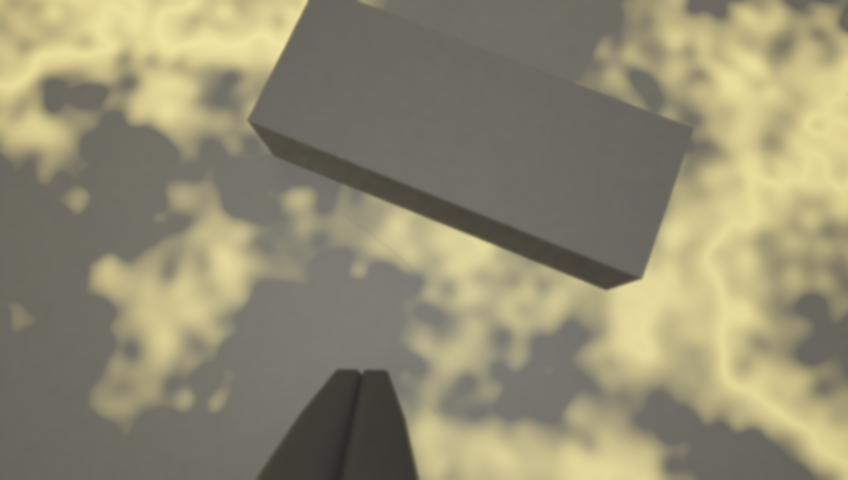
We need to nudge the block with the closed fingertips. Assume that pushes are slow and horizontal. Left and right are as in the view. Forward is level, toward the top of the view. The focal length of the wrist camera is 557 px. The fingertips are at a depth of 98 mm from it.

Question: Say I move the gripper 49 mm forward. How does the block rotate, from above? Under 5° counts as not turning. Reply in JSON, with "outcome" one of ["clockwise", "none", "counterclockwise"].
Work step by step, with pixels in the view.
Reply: The push goes from [362, 399] to [368, 135].
In the view, it goes mostly up.
The center of mass is at [466, 143]. Projected to the push's height, it's at [464, 150].
The push's line passes left of the center of mass.
Pushing up, left of the center of mass, turns it clockwise.
Answer: {"outcome": "clockwise"}

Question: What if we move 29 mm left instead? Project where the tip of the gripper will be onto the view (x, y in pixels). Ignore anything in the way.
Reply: [196, 400]

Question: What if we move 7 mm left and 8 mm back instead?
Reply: [320, 444]
